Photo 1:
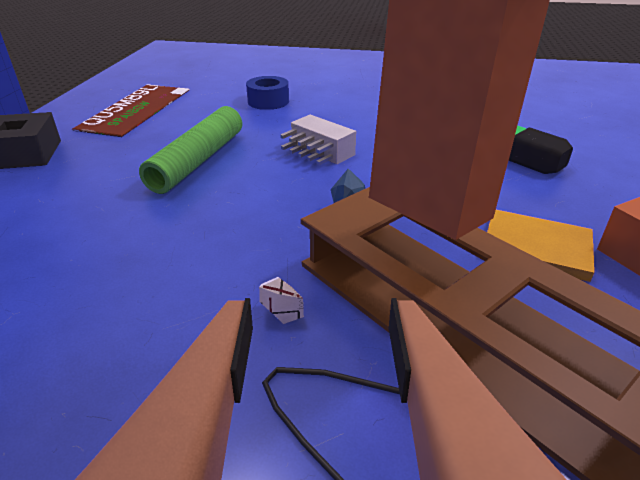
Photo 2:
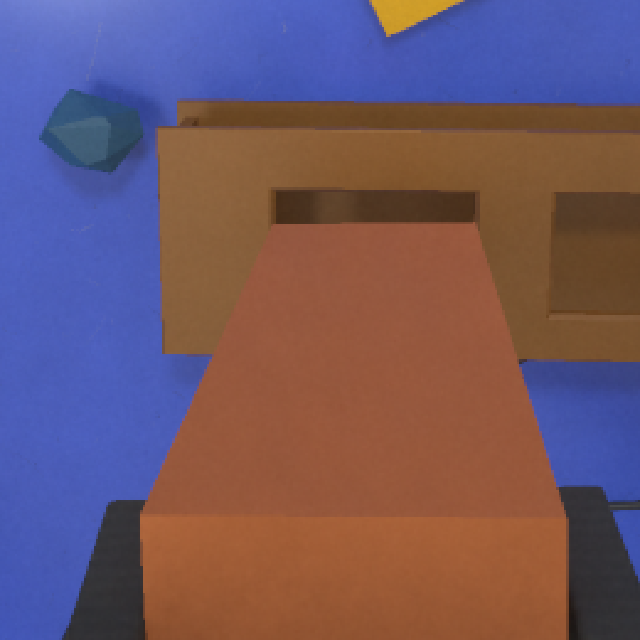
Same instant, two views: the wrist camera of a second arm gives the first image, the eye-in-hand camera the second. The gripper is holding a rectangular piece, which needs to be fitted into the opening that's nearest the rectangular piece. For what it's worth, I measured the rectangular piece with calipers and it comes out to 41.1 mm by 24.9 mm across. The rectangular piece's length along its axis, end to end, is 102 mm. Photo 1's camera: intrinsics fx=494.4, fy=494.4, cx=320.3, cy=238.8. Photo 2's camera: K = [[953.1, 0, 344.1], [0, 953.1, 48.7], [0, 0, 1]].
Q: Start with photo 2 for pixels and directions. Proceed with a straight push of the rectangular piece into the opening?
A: No. Swing the rectangular piece's back end 4.9° away from the camera, pivoting on its tip. Then guide it straight in.
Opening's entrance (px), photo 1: [422, 245]
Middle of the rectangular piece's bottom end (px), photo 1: [429, 207]
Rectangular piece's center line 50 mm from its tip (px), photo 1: [452, 75]
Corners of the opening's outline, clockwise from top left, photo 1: [359, 234], [404, 210], [488, 256], [444, 287]
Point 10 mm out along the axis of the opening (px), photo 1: [425, 225]
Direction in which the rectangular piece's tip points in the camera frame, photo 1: [-0.04, 0.85, 0.52]
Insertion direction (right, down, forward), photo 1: [0.00, 0.81, 0.59]
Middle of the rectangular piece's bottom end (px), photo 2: [374, 282]
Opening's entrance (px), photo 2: [373, 254]
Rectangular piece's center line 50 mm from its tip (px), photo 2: [368, 394]
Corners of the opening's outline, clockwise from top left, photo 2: [274, 192], [475, 194], [471, 314], [274, 311]
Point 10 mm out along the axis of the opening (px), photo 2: [374, 272]
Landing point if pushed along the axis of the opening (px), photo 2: [373, 249]
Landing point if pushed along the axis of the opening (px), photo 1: [423, 244]
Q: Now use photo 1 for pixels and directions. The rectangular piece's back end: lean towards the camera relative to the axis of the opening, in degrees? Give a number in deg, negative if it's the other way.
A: -5.0
